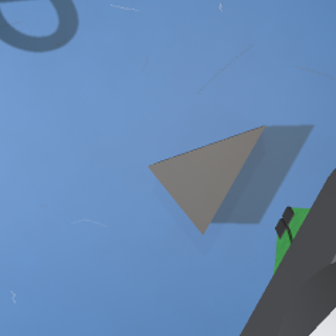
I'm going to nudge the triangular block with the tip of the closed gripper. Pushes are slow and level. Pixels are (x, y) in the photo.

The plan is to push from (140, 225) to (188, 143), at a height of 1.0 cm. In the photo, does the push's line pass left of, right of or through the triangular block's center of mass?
Left of it

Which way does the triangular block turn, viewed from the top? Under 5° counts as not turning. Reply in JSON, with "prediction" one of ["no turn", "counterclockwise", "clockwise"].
{"prediction": "clockwise"}
